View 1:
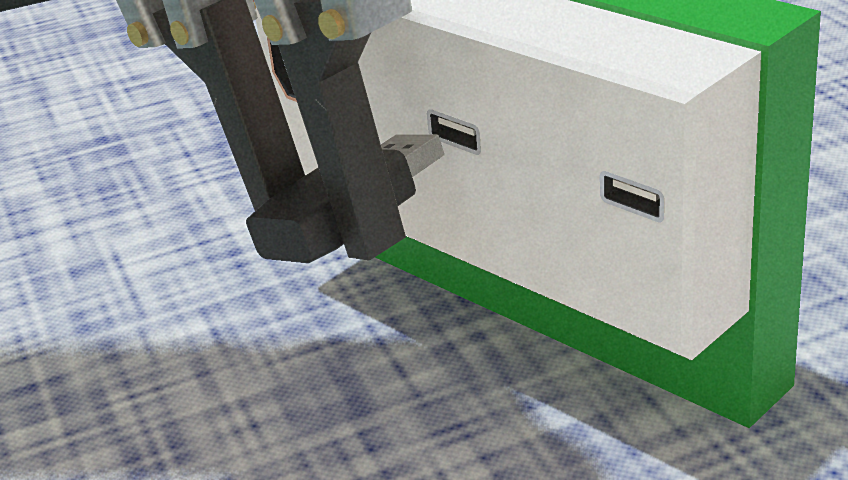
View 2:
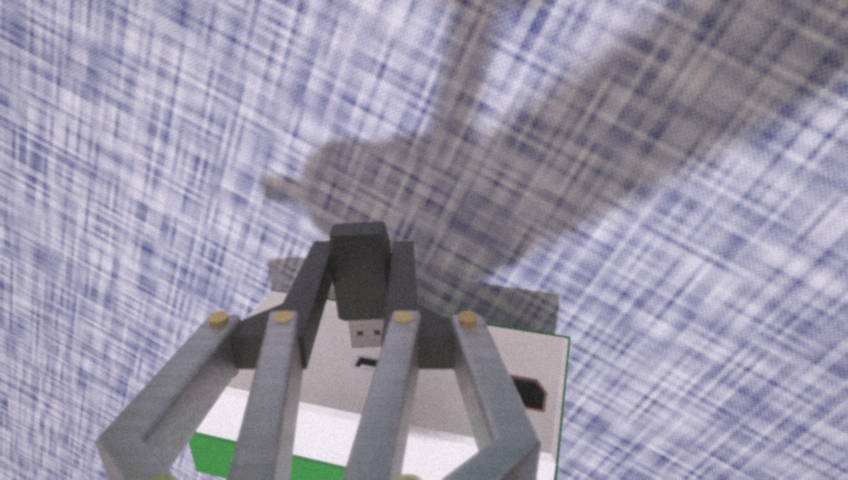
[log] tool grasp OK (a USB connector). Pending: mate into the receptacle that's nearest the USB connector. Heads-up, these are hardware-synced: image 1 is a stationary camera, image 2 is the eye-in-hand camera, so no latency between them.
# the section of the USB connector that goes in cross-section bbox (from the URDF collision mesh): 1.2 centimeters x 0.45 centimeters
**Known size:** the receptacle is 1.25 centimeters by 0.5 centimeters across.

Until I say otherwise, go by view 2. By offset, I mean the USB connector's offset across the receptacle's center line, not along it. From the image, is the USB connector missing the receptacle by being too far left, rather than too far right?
Yes

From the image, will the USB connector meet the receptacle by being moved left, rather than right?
No

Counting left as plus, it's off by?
0.8 mm

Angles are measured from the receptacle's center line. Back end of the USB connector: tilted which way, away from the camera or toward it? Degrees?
Away from the camera, 2°

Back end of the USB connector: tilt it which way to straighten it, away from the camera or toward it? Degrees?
Toward the camera, 2°

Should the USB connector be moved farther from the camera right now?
Yes

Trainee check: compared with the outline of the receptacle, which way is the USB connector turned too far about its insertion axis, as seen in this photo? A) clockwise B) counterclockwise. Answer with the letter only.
B

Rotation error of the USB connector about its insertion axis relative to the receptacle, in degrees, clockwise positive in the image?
-15

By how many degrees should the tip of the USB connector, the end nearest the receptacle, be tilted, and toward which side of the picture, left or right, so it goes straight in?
3° to the left

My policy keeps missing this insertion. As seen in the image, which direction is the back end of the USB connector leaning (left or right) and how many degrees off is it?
Left, 3 degrees
